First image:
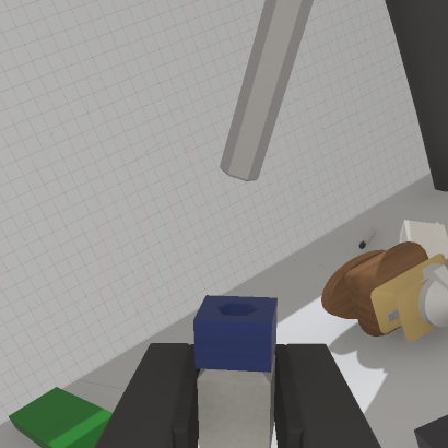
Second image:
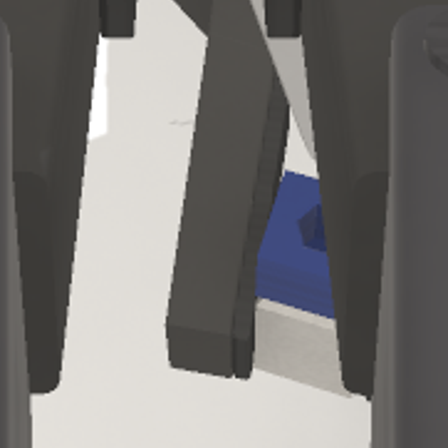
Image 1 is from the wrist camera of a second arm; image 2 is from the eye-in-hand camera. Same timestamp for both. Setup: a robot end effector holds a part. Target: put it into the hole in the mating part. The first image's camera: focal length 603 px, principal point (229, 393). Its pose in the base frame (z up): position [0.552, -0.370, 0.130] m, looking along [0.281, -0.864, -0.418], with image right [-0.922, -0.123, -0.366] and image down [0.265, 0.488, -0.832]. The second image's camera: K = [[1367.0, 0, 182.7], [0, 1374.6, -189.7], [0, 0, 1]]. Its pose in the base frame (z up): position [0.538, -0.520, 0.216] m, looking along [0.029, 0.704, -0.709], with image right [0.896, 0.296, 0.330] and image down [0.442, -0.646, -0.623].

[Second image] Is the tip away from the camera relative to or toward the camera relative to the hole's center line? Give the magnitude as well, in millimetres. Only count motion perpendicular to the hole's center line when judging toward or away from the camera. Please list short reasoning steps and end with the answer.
The second image: tip at (331, 139), hole at (325, 227)
The first image: tip at (238, 175), hole at (237, 308)
Let g be the gap along the axis, d the offset away from the second image's camera, and s the offset to the right in the second image
s ≈ -0.3 mm
In the second image it looks 7.2 mm out along the axis: 0.52 g + 0.86 d = 7.2
In the first image it looks 17.2 mm out along the axis: 0.93 g - 0.36 d = 17.2
Solving: g = 17.6 mm, d = -2.3 mm
So: Toward, 2.3 mm
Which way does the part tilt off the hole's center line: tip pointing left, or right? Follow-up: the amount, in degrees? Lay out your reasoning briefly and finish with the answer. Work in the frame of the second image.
Tip at (331, 139)
10 mm back along its center line: (303, 60)
If it were straight, that would be at (339, 67)
The difference has a component of 37.0 px left
At about 12.46 px/mm, that's 37.0 / 12.46 = 3.0 mm
Its rear end leans asin(3.0 / 10) = 17° that way, so its tip points right
So: Right, 17°
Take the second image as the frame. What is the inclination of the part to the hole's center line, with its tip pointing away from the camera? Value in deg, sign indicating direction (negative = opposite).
-4
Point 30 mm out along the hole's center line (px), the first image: (234, 67)
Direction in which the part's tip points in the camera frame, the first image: [-0.28, 0.81, 0.52]
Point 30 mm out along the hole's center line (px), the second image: (348, 26)
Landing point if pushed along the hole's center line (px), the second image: (319, 248)
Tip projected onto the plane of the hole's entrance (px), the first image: (239, 302)
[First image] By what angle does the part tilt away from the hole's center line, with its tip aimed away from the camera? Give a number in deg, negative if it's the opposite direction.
+3
